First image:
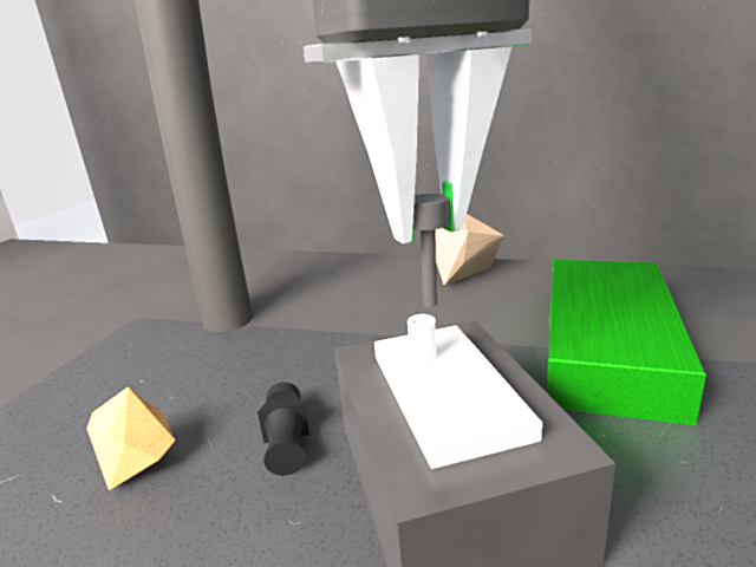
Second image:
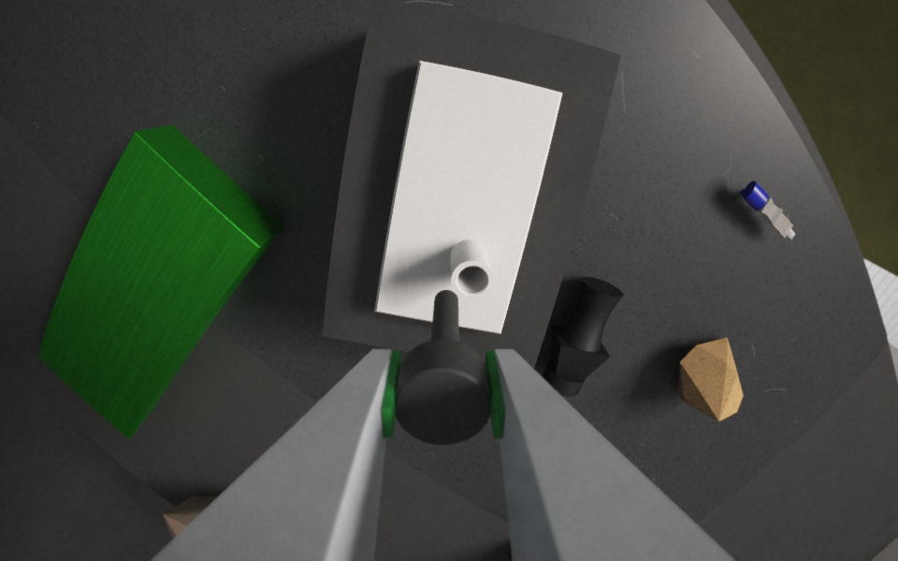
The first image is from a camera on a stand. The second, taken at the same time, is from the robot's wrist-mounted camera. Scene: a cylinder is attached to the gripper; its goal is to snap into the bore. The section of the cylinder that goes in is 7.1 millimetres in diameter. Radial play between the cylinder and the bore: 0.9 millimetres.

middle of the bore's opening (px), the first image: (421, 320)
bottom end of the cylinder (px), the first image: (430, 304)
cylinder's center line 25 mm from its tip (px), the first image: (428, 255)
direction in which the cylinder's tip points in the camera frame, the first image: [0.06, 0.92, 0.38]
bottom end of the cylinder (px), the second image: (446, 300)
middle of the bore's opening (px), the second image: (472, 280)
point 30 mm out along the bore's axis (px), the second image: (479, 326)
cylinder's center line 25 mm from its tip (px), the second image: (444, 342)
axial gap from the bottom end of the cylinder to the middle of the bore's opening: 5.1 mm
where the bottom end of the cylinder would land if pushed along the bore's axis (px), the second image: (446, 294)
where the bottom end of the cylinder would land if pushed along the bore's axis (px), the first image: (430, 313)
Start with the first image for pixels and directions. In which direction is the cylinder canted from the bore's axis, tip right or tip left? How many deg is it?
1 deg left
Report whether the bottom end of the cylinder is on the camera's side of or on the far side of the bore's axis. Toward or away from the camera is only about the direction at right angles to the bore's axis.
far side
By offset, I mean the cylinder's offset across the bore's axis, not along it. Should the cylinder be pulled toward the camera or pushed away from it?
pulled
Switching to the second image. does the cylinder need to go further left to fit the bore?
no
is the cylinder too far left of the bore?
yes
